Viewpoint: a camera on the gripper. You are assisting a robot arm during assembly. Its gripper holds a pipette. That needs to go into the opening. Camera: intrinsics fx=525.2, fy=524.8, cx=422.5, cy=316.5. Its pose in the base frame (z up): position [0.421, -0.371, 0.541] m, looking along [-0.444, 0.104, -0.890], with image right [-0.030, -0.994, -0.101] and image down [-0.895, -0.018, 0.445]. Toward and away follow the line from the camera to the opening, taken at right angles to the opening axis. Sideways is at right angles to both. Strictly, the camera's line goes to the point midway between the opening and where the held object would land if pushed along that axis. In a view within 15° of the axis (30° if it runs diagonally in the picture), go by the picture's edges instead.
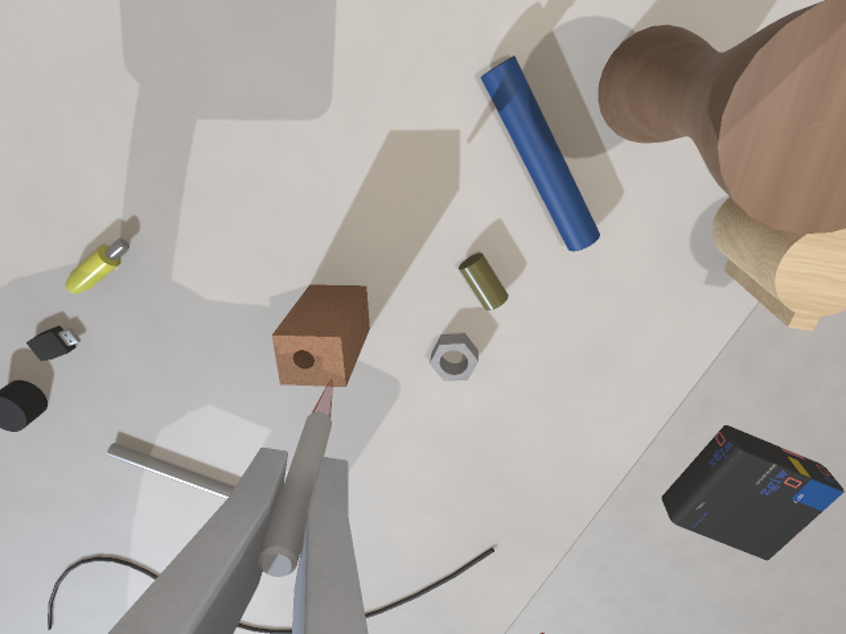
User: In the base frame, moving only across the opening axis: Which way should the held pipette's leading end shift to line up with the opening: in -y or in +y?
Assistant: +y

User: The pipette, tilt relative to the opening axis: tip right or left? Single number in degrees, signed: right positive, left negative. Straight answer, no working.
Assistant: -3

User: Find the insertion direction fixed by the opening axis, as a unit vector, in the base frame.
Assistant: [0.00, 0.00, -1.00]

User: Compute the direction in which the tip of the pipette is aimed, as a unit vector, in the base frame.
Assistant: [-0.13, 0.14, -0.98]

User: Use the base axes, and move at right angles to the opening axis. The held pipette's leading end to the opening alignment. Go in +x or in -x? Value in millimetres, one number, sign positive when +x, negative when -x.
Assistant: 4.3

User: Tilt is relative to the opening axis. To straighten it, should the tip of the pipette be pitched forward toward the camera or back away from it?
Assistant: The tip should be pitched forward toward the camera.

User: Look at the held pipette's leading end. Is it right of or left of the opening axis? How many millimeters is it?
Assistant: Right, 12.7 mm

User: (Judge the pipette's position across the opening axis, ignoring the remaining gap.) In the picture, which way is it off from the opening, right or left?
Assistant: right
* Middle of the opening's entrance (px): (303, 359)
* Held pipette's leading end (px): (331, 381)
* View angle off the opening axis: 36°
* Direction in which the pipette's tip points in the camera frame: [-0.04, -0.32, 0.95]
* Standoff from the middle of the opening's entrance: 7.3 mm
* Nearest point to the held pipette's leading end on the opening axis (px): (297, 370)
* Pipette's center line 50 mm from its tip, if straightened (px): (285, 479)
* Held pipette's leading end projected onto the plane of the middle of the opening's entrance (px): (336, 370)
